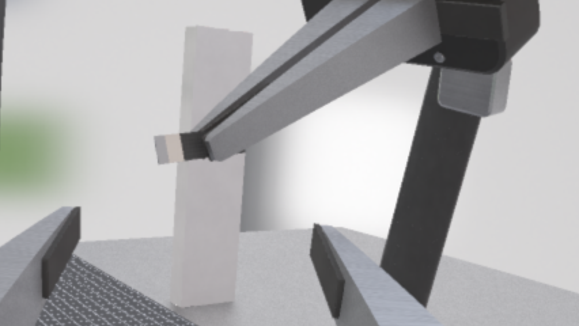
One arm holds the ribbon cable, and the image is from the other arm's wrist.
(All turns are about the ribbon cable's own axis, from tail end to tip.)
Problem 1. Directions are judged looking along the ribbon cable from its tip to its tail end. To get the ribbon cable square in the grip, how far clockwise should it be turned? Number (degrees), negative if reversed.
18.5
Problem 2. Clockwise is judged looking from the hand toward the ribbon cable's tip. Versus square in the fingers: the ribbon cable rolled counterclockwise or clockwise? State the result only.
clockwise
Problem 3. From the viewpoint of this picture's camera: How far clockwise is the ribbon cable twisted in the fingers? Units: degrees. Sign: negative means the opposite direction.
-18.5
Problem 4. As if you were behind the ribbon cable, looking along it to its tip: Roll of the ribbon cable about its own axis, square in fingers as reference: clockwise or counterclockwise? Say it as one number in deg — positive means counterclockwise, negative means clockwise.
-18.5
